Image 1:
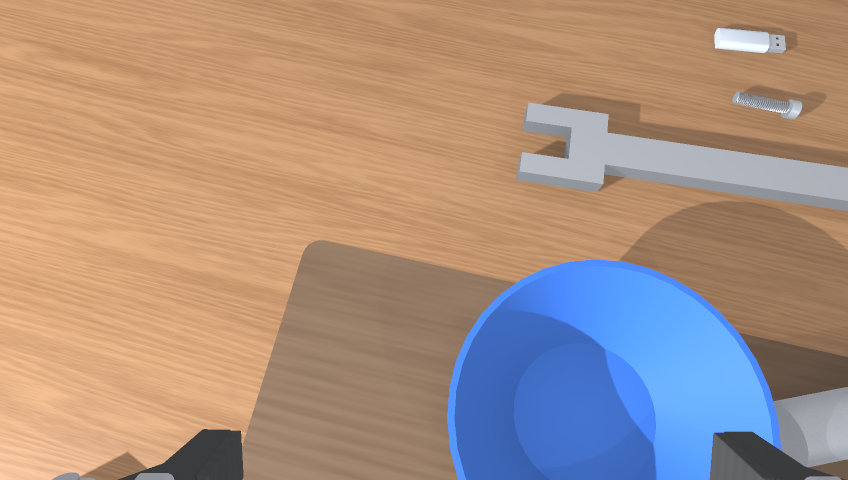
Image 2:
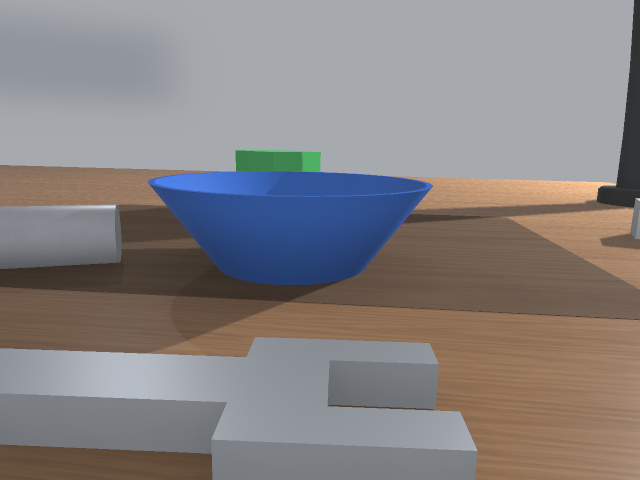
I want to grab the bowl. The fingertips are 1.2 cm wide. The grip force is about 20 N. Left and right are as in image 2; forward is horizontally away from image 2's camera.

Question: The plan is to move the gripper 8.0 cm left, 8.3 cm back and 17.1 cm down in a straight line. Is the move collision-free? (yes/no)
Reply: no
